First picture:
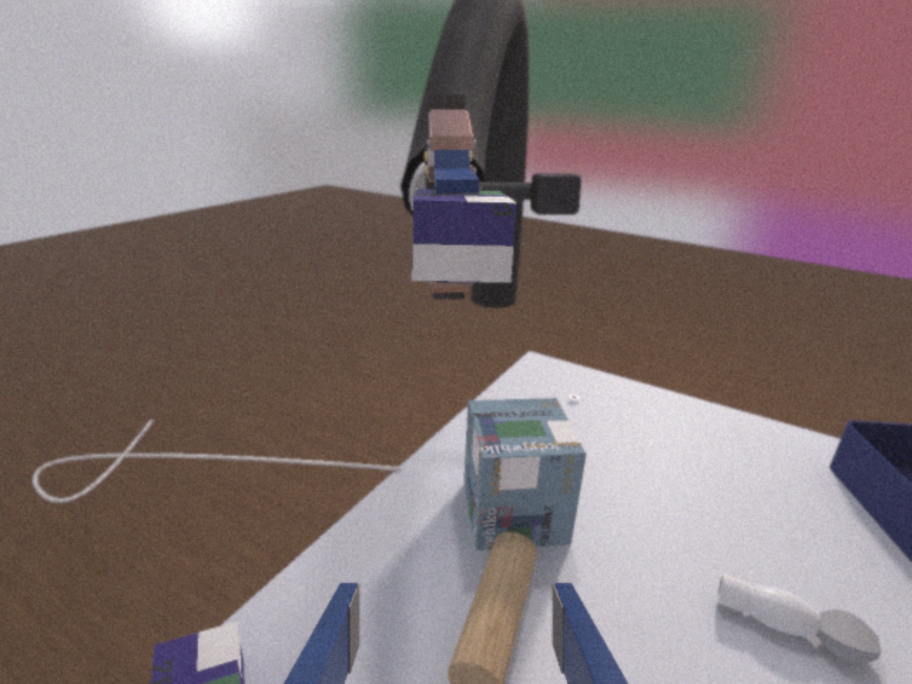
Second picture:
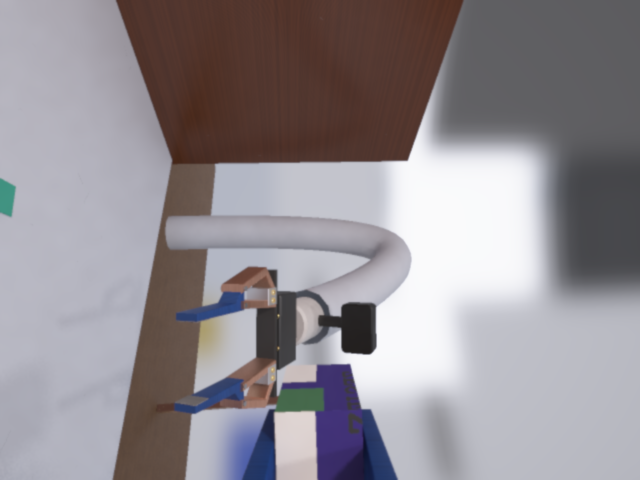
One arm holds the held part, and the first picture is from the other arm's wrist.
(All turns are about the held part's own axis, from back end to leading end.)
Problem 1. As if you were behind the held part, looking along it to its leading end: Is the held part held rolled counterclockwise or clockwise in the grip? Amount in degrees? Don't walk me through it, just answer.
counterclockwise, 2 degrees

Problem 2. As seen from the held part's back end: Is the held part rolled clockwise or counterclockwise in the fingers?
counterclockwise

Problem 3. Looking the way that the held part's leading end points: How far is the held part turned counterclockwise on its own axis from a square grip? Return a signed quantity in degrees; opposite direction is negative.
2

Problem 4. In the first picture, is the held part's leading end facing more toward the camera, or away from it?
toward
